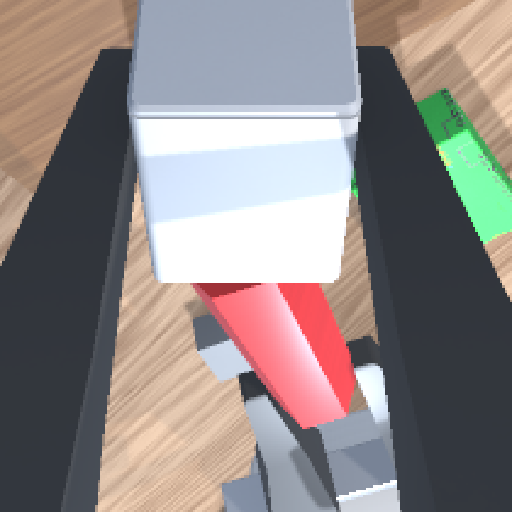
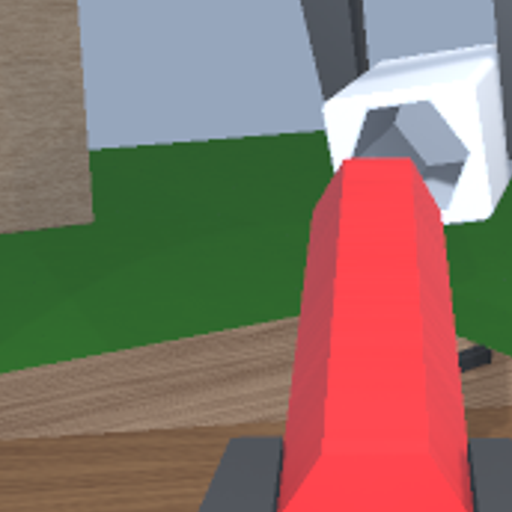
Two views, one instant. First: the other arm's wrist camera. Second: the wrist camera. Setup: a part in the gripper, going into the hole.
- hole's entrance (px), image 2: (407, 161)
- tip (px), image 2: (377, 211)
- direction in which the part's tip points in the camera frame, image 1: [-0.22, -0.55, -0.81]

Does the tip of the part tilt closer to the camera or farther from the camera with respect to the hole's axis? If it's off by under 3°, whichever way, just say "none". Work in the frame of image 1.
closer

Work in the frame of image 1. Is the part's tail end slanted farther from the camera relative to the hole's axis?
yes

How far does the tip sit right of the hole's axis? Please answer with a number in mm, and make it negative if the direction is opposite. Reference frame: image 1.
-2.6
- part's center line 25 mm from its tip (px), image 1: (261, 290)
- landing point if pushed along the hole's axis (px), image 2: (397, 188)
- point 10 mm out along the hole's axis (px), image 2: (394, 175)

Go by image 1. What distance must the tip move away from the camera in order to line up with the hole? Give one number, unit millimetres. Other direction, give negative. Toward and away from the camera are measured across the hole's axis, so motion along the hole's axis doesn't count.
-4.8
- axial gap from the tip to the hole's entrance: 15.3 mm

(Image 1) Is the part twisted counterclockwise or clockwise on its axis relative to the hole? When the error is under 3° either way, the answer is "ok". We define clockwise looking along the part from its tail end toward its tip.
clockwise
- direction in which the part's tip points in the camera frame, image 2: [0.00, -0.56, 0.83]

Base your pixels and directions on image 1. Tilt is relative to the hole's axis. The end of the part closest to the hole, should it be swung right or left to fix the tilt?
It should be swung right.

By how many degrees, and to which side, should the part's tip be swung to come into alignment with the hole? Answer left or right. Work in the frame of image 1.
12.6 degrees, right
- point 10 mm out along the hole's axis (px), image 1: (247, 246)
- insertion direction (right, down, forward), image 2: [0.24, -0.47, 0.85]
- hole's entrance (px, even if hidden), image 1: (246, 213)
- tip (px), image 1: (231, 239)
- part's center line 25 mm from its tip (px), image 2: (376, 273)
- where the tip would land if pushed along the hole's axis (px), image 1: (229, 189)
